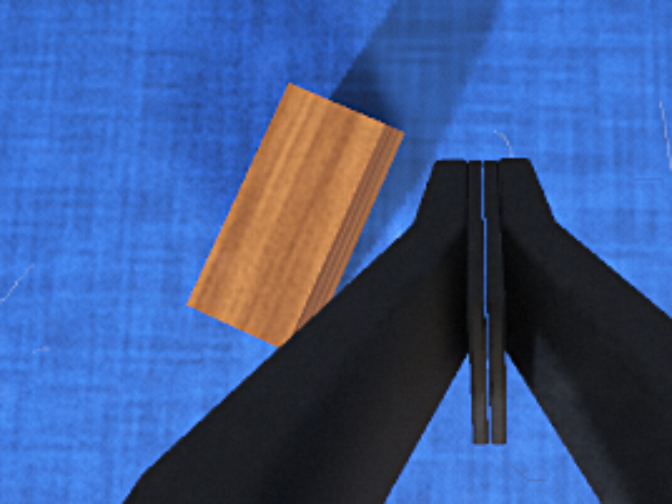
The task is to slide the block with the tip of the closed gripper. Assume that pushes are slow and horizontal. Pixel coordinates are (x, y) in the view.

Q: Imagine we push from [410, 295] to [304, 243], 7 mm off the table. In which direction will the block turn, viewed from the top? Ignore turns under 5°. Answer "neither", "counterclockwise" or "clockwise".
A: clockwise
